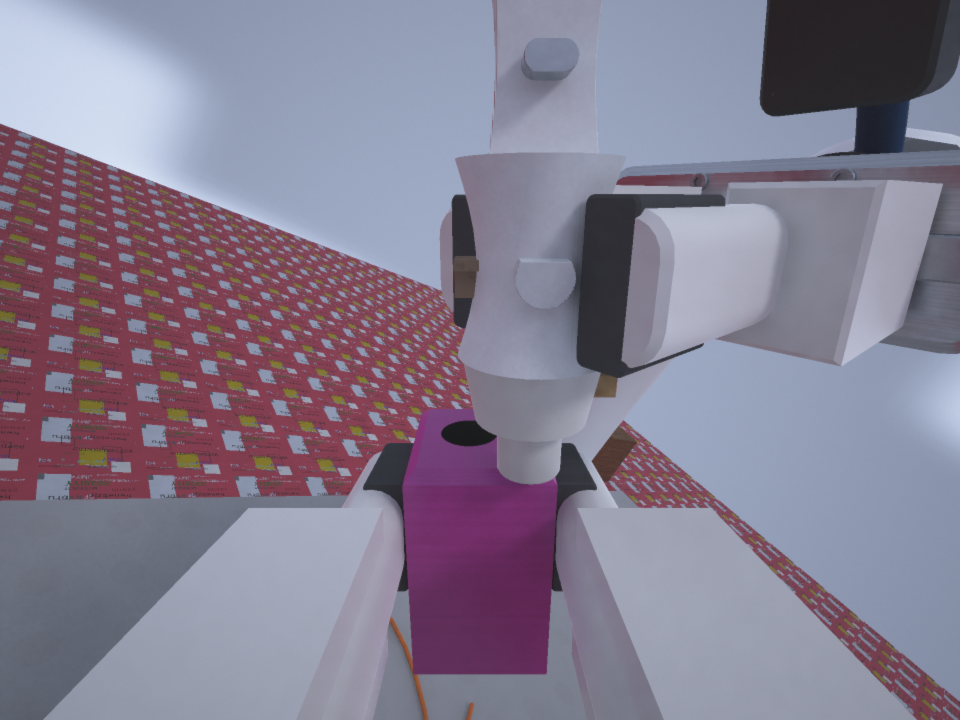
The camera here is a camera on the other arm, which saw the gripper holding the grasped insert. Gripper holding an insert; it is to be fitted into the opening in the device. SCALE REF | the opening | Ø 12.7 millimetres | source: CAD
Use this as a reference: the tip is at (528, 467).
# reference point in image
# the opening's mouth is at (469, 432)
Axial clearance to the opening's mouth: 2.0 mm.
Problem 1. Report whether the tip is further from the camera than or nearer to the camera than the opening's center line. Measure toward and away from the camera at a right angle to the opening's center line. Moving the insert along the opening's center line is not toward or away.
nearer

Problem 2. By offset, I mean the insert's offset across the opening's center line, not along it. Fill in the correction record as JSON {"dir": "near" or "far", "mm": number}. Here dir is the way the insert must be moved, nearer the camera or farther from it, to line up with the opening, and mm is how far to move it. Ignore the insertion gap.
{"dir": "far", "mm": 17.7}

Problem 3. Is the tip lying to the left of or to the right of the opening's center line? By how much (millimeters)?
right, 12.0 mm

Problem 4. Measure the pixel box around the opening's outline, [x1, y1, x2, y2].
[441, 420, 497, 446]

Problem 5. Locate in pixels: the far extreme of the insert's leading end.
(526, 452)

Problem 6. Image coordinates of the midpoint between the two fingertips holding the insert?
(524, 275)

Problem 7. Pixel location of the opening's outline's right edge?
(497, 433)

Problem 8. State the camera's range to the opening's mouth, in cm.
11.1 cm

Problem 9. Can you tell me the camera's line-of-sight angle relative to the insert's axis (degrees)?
59.2°

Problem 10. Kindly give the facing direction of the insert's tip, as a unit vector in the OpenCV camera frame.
[0.00, 0.95, 0.32]

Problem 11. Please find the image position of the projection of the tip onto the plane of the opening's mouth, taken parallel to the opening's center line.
(527, 476)

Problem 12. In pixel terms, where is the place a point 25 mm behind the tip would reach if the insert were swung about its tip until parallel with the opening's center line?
(532, 339)
